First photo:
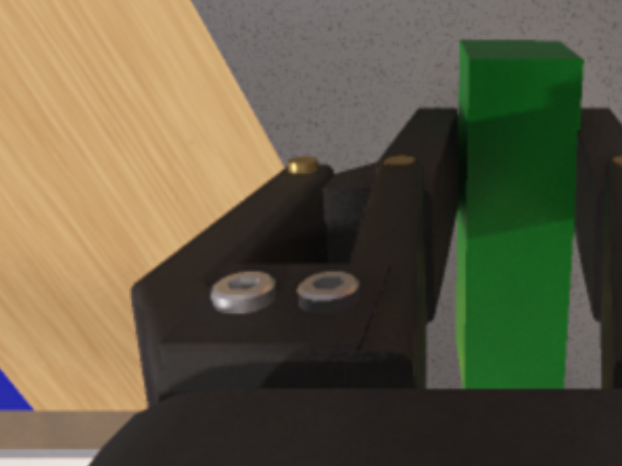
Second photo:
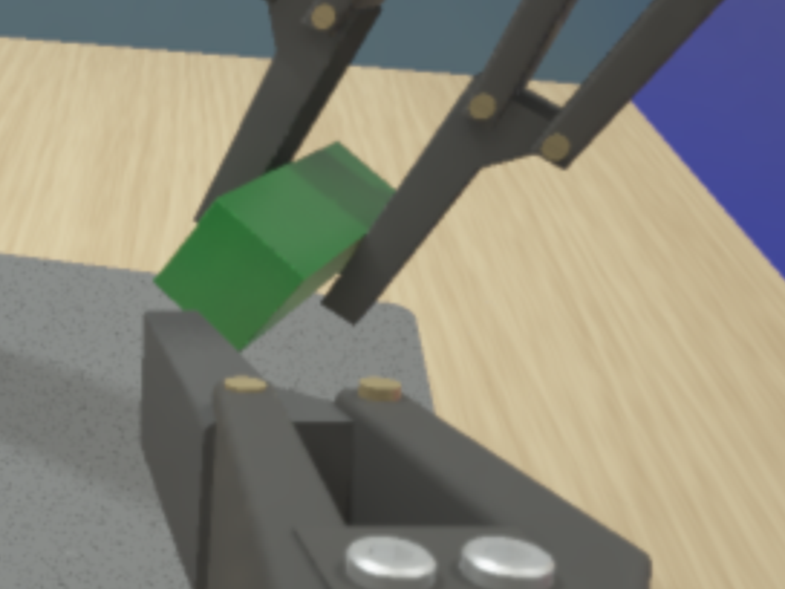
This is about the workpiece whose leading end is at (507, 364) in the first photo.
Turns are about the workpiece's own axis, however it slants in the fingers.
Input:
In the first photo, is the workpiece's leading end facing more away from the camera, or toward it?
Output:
away
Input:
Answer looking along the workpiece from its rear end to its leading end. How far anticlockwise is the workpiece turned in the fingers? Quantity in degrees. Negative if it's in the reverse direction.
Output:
9
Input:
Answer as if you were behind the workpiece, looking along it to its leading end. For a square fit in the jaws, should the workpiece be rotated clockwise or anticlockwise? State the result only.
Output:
clockwise
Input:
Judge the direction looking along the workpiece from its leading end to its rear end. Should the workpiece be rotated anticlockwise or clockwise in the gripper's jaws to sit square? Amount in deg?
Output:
9 deg anticlockwise
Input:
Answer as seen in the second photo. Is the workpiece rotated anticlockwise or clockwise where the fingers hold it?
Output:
clockwise
